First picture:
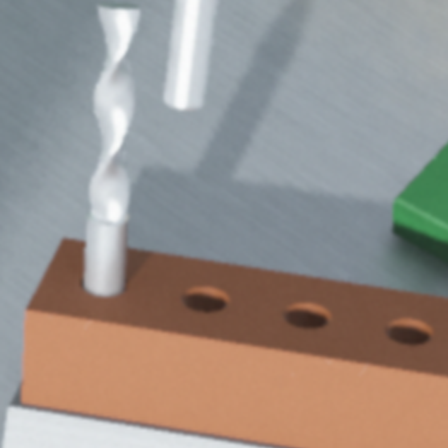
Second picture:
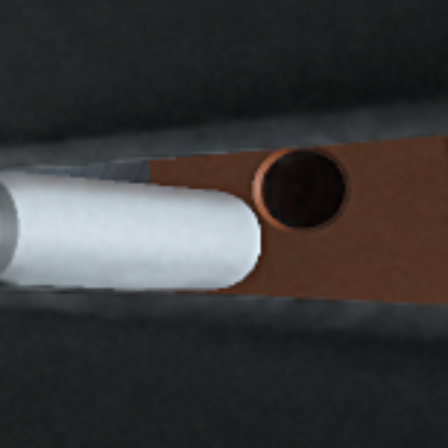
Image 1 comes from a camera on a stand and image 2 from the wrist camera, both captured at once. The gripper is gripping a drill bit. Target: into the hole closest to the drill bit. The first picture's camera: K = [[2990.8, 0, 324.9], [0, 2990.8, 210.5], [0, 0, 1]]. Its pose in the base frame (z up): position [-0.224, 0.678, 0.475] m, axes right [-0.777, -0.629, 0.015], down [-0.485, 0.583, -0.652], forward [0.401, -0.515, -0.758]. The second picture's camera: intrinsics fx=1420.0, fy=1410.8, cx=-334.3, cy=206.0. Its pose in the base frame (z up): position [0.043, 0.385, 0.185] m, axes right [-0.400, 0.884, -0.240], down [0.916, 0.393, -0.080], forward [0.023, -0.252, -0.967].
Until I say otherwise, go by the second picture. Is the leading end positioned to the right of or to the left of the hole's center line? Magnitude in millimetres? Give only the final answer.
1.2 mm right
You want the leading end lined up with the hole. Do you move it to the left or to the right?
Left
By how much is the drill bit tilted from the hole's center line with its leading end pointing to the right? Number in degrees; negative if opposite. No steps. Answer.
12
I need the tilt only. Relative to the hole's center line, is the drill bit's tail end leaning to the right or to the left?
Left
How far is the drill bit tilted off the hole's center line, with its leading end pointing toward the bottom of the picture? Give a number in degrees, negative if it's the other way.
0
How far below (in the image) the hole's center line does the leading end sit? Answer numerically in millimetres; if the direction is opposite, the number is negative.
6.4
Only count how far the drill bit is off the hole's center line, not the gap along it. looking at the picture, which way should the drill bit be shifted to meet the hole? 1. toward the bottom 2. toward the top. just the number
2
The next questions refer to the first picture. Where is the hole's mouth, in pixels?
[205, 299]
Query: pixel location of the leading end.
[184, 105]
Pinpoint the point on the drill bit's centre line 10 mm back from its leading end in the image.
[190, 54]
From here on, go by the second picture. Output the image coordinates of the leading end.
[216, 240]
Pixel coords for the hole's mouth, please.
[300, 189]
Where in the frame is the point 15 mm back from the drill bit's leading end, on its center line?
[123, 235]
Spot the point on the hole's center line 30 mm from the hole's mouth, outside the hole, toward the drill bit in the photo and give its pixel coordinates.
[233, 170]
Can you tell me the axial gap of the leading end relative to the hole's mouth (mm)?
41.5
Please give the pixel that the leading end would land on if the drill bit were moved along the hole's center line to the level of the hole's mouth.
[314, 250]
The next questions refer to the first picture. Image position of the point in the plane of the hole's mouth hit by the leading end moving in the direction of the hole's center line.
[171, 296]
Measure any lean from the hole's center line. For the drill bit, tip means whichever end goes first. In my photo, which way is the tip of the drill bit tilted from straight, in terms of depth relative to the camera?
Toward the camera
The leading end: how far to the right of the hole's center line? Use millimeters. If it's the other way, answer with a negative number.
-6.5
